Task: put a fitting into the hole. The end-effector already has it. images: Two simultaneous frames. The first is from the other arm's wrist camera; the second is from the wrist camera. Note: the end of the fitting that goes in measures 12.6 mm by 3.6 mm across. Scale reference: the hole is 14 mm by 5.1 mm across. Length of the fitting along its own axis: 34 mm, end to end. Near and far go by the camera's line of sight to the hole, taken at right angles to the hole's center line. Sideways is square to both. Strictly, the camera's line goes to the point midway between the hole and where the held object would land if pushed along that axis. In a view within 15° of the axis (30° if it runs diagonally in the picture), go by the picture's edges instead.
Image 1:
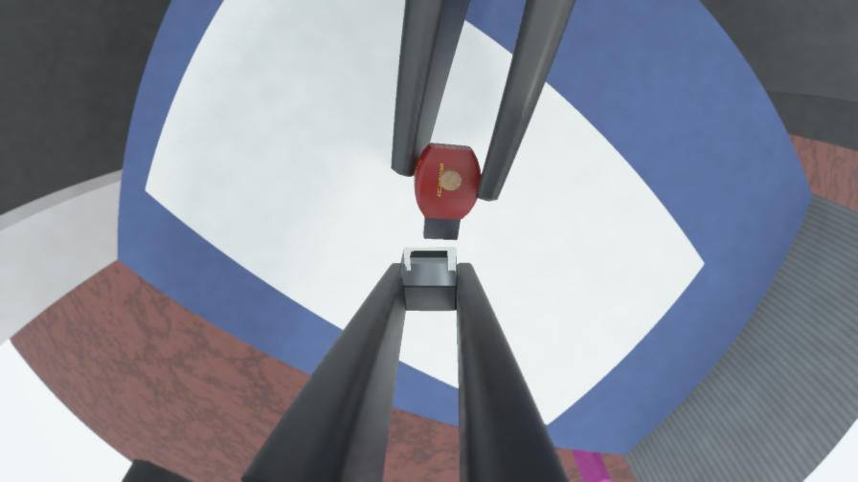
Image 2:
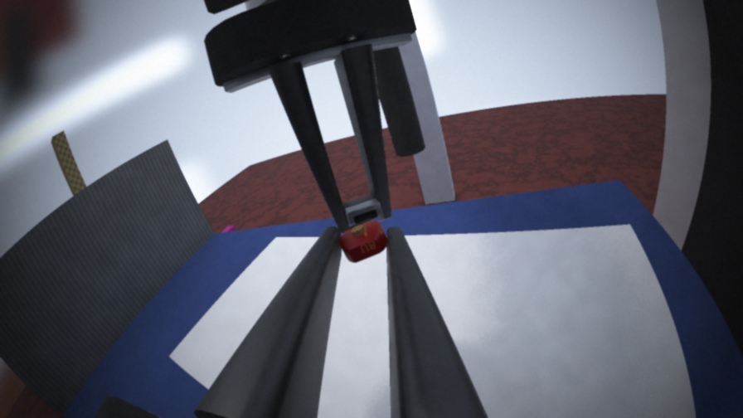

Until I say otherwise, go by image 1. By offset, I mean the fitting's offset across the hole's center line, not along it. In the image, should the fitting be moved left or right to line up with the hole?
Left
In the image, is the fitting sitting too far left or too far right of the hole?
Right
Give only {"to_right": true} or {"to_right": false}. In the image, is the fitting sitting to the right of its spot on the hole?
{"to_right": true}
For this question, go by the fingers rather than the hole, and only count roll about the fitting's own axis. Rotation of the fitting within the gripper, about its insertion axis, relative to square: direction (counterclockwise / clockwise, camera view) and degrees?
counterclockwise, 22°
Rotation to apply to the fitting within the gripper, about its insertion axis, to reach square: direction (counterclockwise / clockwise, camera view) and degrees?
clockwise, 22°
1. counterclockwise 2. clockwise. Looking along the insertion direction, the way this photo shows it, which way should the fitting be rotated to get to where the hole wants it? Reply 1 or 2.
2
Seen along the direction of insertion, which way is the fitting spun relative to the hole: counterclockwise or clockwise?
It's spun counterclockwise.
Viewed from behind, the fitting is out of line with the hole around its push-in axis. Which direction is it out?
Counterclockwise
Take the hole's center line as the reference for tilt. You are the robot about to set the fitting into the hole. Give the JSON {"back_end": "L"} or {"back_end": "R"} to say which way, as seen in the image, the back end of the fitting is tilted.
{"back_end": "R"}
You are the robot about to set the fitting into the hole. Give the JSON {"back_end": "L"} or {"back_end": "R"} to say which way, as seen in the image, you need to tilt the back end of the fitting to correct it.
{"back_end": "L"}
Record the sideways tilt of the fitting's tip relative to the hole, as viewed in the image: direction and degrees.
Left, 7°
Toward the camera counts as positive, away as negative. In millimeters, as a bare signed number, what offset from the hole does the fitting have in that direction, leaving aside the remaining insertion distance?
-1.3
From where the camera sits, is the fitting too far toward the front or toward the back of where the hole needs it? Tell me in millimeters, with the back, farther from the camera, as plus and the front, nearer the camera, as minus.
+1.3 mm
